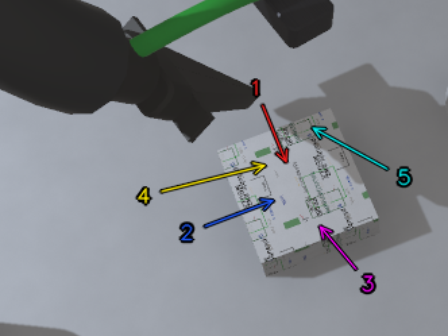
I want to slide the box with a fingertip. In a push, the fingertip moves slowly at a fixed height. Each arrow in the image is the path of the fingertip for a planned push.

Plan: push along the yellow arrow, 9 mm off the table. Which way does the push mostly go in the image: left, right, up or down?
right

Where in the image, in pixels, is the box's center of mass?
[298, 191]

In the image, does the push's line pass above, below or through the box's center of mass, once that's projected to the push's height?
Above it

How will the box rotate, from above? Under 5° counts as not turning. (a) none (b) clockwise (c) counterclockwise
b
